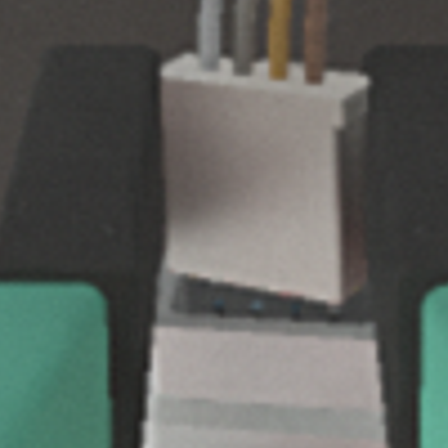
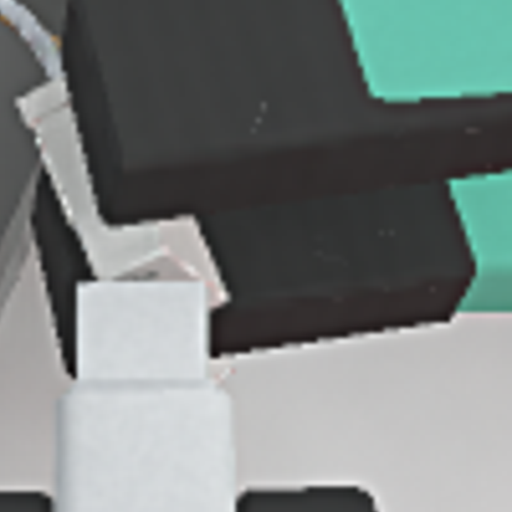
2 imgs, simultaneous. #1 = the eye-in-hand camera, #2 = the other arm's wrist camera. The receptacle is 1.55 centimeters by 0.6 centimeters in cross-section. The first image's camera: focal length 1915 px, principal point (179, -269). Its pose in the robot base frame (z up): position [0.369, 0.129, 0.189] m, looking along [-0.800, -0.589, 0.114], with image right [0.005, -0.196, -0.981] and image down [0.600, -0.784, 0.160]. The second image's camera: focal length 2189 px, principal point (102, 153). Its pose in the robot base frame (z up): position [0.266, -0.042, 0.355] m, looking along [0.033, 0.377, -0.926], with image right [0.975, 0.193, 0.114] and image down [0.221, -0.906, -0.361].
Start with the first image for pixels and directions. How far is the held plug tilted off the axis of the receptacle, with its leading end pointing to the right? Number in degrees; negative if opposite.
-1
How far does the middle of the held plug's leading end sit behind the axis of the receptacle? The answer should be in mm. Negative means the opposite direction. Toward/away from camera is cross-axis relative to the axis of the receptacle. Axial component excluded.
-1.8
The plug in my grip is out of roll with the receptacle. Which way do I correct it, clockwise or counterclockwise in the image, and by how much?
Counterclockwise, by 21°.
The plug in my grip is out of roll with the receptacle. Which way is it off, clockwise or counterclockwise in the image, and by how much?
Clockwise, by 21°.
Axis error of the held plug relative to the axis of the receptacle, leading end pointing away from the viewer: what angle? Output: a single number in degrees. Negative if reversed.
-20
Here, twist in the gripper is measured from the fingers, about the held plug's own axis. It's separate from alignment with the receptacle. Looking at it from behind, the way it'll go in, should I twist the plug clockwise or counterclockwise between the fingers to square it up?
counterclockwise
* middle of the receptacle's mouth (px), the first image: (274, 292)
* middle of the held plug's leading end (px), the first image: (269, 275)
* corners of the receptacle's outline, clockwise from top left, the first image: (182, 259), (378, 270), (372, 326), (169, 313)
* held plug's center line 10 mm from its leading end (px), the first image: (264, 146)
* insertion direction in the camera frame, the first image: [0.08, 0.89, 0.44]
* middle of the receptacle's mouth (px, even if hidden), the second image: (142, 335)
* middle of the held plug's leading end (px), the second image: (167, 293)
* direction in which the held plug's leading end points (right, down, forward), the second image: [0.35, 0.84, -0.42]
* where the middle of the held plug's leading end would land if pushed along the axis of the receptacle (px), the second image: (167, 335)
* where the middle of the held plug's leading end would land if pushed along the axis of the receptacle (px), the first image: (272, 309)
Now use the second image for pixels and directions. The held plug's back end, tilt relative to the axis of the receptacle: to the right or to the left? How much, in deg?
20° left
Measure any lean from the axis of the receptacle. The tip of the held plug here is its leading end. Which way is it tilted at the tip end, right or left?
right
